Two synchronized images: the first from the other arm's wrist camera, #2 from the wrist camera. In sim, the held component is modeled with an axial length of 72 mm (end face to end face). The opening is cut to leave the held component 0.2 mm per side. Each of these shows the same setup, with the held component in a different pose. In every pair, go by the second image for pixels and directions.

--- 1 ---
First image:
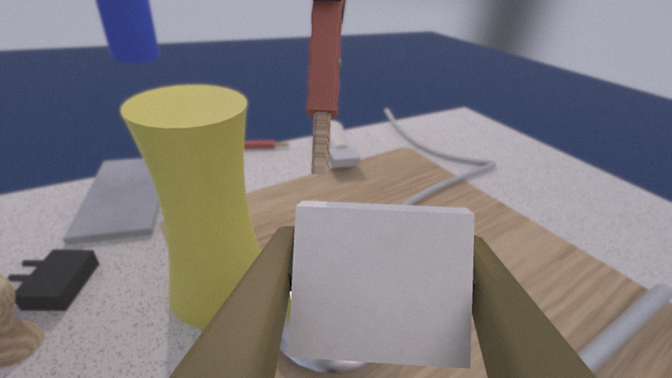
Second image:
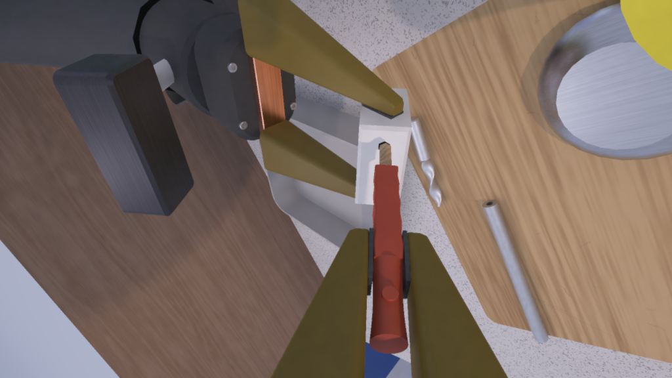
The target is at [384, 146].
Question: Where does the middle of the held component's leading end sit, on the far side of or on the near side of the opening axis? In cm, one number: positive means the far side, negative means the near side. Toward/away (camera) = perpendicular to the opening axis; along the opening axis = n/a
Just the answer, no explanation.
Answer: -0.4
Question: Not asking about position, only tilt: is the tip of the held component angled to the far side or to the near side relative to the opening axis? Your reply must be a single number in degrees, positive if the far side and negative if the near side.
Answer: 0
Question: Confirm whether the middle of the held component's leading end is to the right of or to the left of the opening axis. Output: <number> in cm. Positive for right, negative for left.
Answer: 0.0
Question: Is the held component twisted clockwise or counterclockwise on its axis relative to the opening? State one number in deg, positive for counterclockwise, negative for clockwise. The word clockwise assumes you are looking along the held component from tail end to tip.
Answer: 0

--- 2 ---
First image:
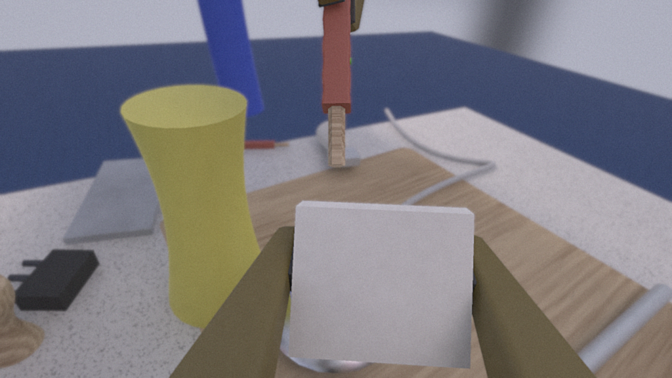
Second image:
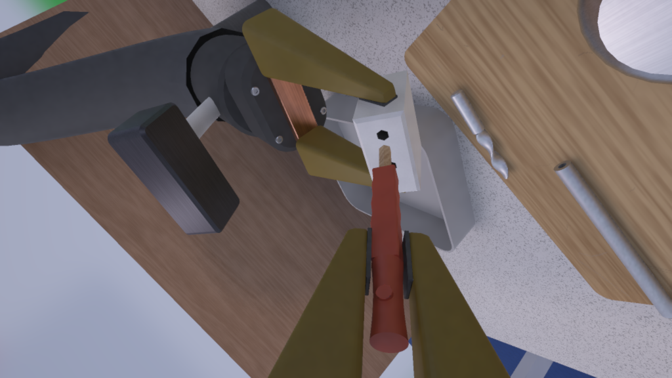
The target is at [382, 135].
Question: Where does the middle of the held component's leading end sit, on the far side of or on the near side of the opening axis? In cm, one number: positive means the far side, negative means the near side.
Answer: 0.0
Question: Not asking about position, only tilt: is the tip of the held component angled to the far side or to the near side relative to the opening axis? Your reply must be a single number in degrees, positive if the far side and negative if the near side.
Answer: 5
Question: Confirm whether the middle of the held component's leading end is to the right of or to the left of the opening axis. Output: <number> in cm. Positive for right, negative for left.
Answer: 0.2
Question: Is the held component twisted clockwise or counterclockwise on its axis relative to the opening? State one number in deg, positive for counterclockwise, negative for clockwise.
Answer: 0

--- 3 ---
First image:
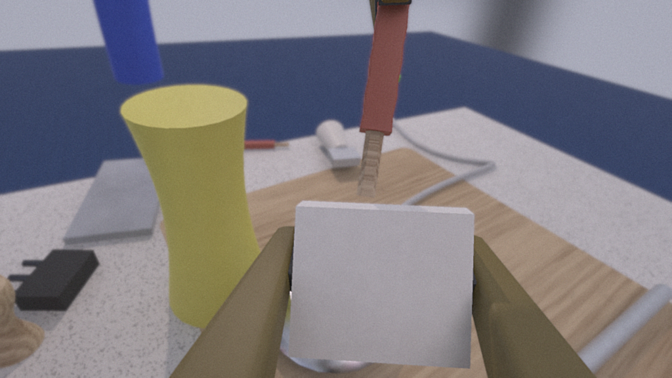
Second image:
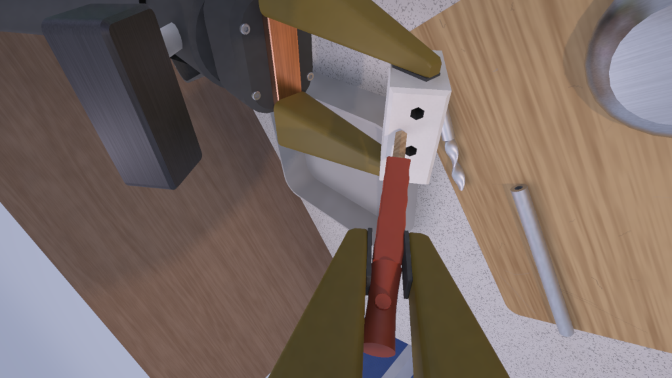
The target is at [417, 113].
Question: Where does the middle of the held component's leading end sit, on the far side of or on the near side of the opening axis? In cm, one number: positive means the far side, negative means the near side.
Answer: 0.7
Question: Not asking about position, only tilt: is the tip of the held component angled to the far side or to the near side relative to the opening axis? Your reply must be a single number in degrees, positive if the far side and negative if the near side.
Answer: -5
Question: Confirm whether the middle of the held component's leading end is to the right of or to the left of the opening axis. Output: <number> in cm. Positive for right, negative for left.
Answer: -0.6
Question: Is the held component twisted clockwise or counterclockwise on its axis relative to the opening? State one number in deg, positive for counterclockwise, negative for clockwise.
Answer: 0

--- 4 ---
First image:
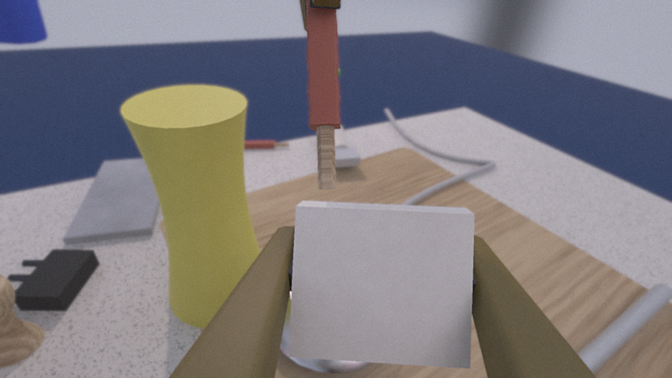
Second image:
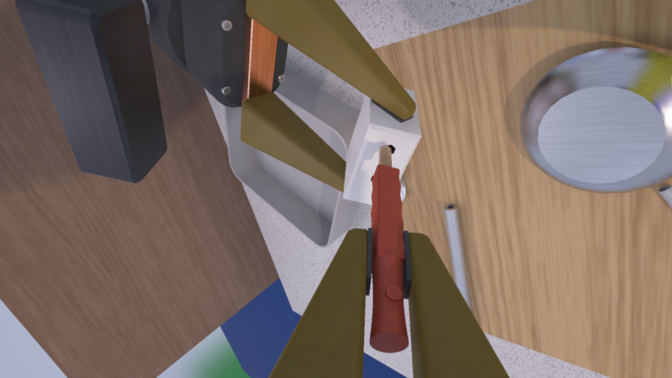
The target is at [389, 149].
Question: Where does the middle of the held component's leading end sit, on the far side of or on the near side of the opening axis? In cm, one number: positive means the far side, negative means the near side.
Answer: -0.2
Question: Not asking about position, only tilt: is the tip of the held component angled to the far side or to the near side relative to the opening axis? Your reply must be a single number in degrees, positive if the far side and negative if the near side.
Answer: 5
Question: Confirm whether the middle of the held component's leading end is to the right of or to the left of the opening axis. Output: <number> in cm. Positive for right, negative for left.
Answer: -0.2
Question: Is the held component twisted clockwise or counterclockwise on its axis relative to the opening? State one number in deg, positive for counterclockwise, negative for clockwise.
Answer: 1
